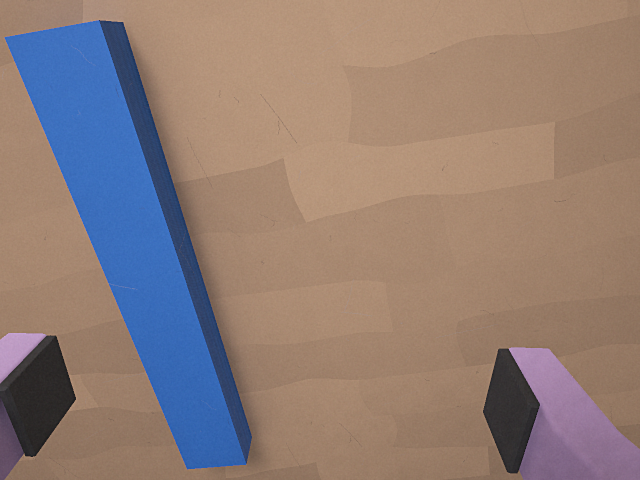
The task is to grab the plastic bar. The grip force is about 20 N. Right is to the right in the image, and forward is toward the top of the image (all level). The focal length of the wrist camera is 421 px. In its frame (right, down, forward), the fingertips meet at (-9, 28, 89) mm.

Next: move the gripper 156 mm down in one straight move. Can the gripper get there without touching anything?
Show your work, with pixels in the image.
Path of the gripper's tip: (276, 373) to (311, 169)
Height above the table: 125 mm to -31 mm
After 126 mm, a finger hits the table at (216, 200).
Answer: No.
